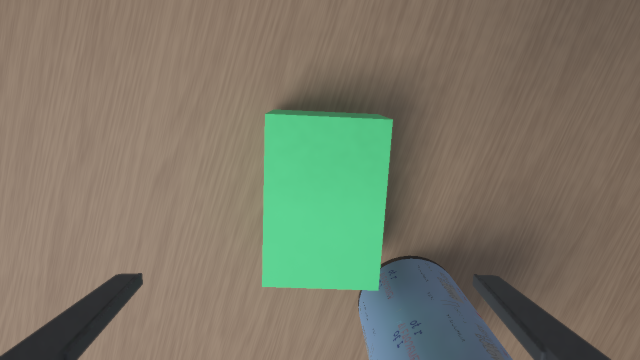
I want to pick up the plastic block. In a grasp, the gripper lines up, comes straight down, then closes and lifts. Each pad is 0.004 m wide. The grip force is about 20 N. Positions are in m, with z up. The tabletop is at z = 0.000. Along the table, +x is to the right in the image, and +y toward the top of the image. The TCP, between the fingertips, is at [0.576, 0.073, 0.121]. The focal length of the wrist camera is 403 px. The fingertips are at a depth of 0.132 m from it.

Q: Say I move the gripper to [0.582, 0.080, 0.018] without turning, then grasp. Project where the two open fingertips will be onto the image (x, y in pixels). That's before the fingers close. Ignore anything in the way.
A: [226, 185] and [415, 186]

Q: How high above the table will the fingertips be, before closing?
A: 0.018 m

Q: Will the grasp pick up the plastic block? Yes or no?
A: Yes
